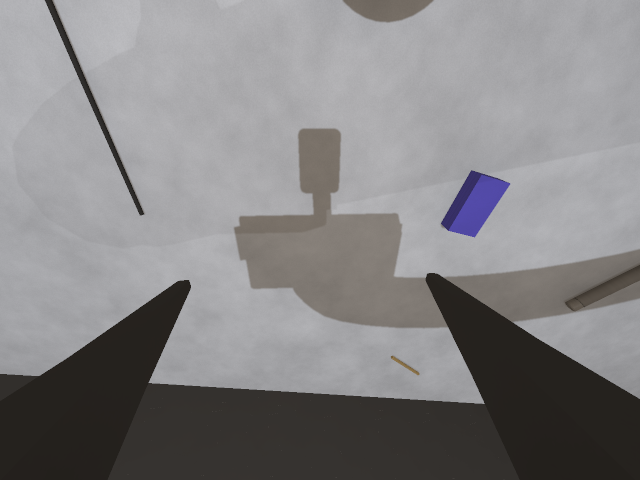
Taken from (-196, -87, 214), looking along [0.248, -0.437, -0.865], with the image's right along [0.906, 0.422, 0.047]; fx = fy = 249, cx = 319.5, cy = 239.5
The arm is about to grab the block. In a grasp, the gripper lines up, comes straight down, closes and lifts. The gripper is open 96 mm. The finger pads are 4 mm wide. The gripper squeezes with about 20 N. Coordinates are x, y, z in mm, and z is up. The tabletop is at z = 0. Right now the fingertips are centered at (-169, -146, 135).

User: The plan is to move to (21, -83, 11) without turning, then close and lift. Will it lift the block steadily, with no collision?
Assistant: No.

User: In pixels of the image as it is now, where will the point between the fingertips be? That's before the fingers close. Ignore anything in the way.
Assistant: (525, 206)

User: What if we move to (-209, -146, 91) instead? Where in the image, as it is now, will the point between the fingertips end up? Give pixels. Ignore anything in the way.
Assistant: (238, 202)

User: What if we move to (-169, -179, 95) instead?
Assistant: (287, 277)
